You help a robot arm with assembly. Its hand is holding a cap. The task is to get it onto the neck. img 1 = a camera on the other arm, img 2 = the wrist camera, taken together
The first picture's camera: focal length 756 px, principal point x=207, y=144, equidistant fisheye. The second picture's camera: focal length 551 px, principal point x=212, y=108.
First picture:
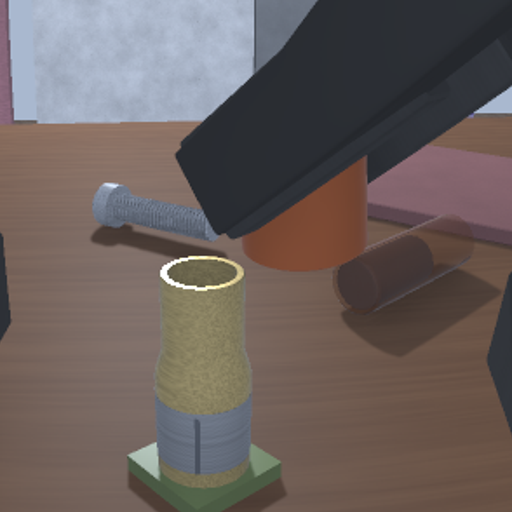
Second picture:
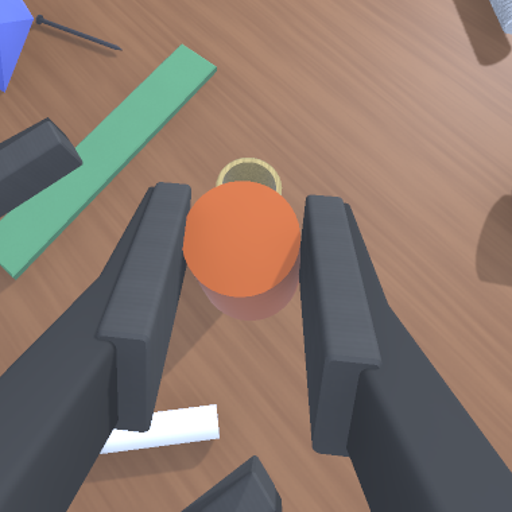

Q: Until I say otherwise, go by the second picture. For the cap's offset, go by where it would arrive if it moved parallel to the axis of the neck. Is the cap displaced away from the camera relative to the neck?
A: No

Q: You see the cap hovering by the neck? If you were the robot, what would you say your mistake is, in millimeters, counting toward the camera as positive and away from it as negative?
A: +24.1 mm

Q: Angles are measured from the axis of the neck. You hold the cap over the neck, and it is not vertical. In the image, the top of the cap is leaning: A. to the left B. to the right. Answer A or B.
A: A
